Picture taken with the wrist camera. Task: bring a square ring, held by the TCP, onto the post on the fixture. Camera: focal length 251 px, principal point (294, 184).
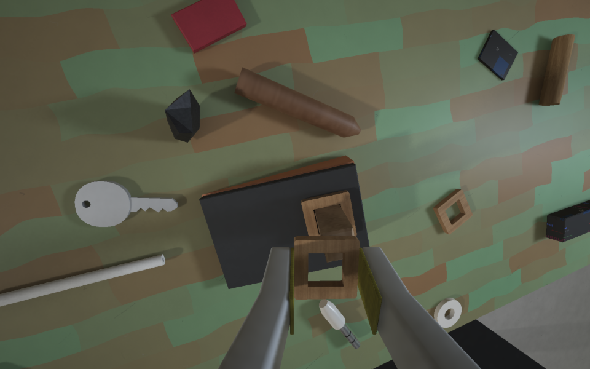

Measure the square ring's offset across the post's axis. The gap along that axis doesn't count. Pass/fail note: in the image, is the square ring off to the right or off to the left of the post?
Off to the left
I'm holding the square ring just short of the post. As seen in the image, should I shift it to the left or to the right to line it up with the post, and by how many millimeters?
To the right, 9.1 mm
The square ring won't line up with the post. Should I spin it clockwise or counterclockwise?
Spin it 12.6° counterclockwise.
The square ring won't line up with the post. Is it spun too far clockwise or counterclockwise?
It's spun 12.6° too far clockwise.
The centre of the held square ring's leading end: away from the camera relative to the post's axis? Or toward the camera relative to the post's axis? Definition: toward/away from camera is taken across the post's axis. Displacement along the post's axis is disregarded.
Away
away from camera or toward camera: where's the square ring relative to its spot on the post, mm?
away from camera, 5.8 mm
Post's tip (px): (340, 246)
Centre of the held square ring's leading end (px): (324, 264)
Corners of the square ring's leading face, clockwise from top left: (293, 235), (356, 235), (354, 292), (294, 293)
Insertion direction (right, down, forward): [-0.01, -0.23, 0.97]
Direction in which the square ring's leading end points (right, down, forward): [-0.02, -0.19, 0.98]
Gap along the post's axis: 1.8 mm
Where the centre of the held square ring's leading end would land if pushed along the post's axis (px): (324, 262)
